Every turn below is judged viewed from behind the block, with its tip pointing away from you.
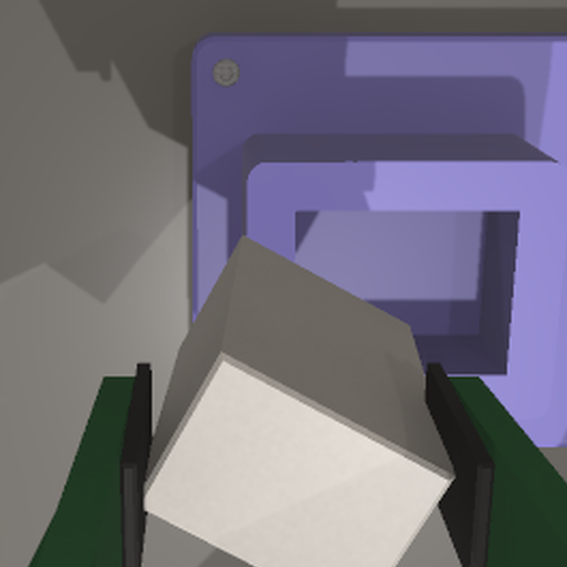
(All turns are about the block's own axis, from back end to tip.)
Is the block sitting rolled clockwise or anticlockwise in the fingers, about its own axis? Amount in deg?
Clockwise, 28°

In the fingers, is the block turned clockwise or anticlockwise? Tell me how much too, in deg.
Clockwise, 28°
